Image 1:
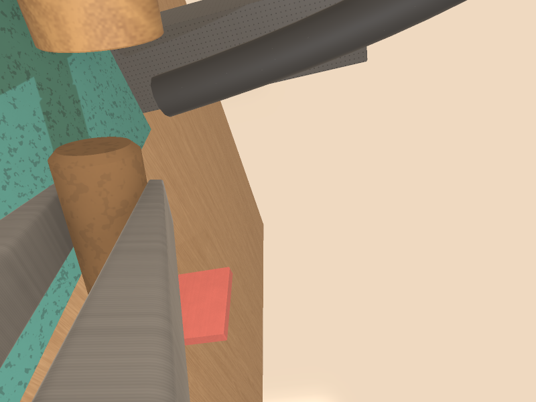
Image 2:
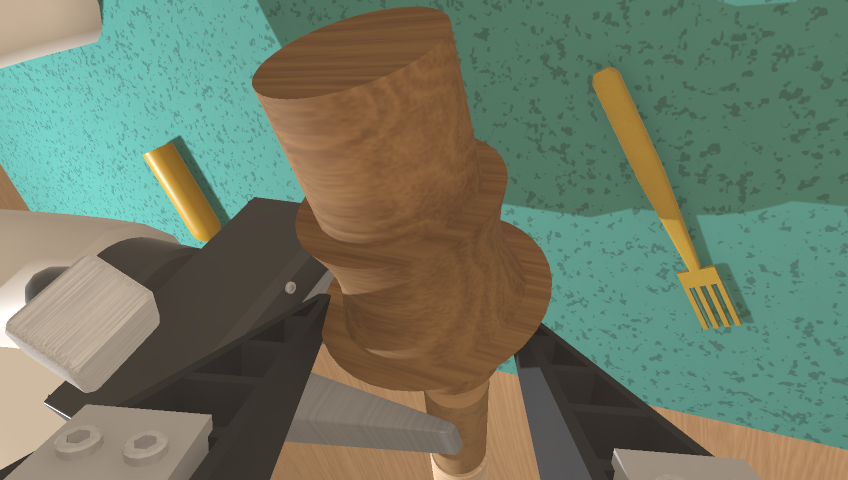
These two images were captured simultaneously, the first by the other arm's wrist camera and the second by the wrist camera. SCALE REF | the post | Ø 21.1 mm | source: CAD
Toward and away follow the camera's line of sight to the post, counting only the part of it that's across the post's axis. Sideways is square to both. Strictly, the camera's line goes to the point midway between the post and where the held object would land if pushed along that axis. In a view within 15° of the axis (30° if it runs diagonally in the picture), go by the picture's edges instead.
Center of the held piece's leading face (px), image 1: (103, 38)
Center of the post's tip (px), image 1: (94, 145)
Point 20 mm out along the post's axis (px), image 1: (73, 57)
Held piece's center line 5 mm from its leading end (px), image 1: (95, 13)
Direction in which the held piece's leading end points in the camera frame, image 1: [0.03, 0.81, 0.59]
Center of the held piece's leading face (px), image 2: (453, 352)
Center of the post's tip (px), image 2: (455, 373)
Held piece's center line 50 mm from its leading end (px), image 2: (404, 208)
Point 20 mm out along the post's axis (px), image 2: (453, 338)
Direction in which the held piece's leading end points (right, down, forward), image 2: [0.25, 0.74, 0.63]
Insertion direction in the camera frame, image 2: [0.08, 0.69, 0.72]
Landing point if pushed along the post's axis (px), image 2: (455, 393)
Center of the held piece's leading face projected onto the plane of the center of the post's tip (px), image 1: (123, 141)
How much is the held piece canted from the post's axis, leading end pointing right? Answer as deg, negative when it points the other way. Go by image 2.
10.0
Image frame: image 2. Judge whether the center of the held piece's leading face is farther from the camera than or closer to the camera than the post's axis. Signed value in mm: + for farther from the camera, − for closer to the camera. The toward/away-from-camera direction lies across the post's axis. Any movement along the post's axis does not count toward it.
-7
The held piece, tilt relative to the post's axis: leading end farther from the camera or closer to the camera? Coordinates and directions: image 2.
Closer
